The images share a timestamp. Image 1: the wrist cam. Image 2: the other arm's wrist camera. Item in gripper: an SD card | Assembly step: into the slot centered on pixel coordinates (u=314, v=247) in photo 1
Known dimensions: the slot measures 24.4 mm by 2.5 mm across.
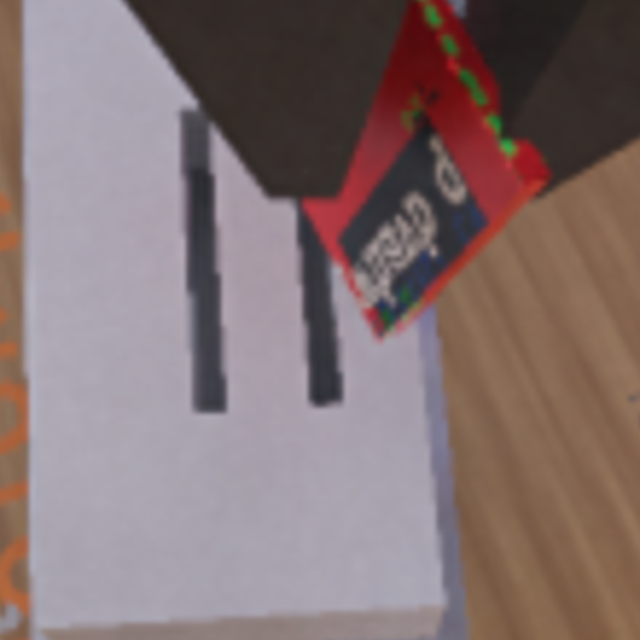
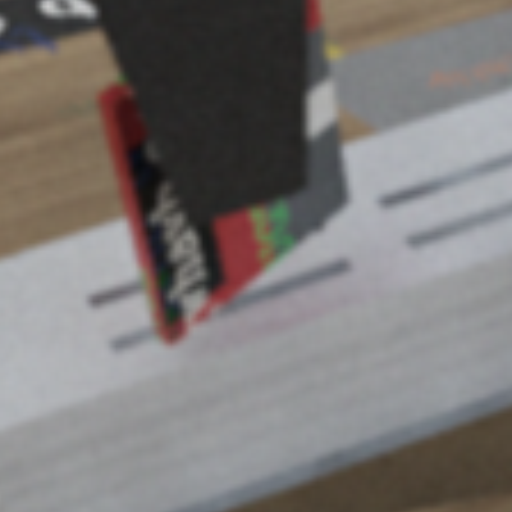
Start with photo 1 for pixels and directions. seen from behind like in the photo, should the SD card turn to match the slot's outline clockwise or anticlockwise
clockwise

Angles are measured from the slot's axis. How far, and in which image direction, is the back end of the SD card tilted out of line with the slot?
14° to the right

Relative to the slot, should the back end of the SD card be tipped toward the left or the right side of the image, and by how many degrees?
Toward the left side, 14 degrees

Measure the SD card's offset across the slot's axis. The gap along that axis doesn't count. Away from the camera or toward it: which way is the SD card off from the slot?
away

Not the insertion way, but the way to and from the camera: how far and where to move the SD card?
3.0 mm closer to the camera

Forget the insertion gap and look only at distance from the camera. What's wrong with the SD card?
Too far from the camera.

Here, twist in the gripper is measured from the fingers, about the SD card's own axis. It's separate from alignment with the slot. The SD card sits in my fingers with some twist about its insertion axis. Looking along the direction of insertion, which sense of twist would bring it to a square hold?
Clockwise

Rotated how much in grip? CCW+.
+27°

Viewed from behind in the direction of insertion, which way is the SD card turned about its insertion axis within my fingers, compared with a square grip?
Anticlockwise
